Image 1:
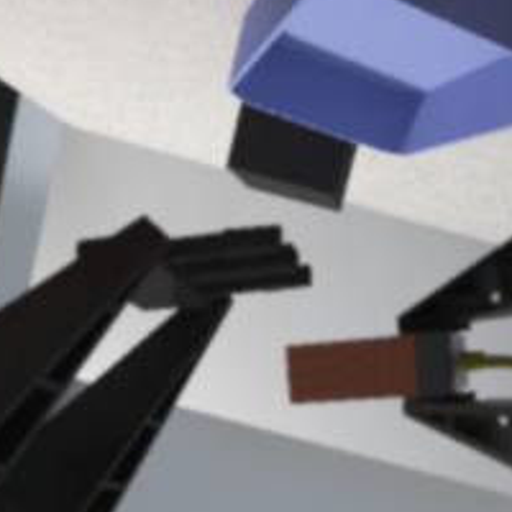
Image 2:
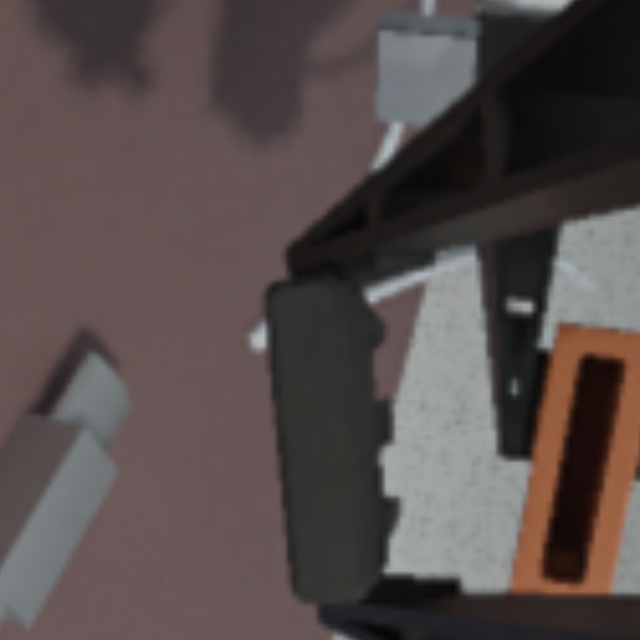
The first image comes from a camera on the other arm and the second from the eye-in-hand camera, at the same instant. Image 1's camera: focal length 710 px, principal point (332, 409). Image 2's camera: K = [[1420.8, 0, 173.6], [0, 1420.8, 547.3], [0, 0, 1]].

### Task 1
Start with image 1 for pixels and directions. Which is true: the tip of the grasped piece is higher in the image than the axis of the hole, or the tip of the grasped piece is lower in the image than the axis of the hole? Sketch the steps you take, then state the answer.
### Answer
Tip at (296, 257), hole at (311, 373)
Gap along the axis ≈ 0.7 mm
Pushed straight in, it lands at (299, 257)
Its miss has a component of 116.7 px toward the top of the picture
Scale that way ≈ 3.91 px/mm
Offset = 116.7 / 3.91 = 29.8 mm
Answer: Higher
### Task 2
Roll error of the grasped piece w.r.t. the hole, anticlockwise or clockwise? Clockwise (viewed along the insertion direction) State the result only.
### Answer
Anticlockwise
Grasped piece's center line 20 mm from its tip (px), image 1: (223, 265)
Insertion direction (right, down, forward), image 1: [0.96, -0.06, -0.26]
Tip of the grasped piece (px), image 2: (373, 421)
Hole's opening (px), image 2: (581, 471)
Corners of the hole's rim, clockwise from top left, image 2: (579, 352), (628, 359), (584, 587), (537, 579)
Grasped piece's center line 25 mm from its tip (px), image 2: (350, 429)
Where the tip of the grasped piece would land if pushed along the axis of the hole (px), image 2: (374, 420)
